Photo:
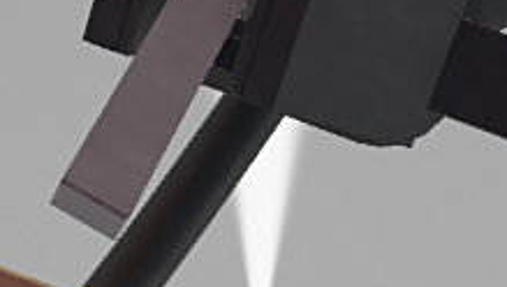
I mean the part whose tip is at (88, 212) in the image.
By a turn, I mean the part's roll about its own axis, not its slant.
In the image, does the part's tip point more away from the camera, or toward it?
Toward
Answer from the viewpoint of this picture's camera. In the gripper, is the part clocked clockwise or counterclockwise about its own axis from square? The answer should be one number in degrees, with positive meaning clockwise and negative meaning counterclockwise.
15
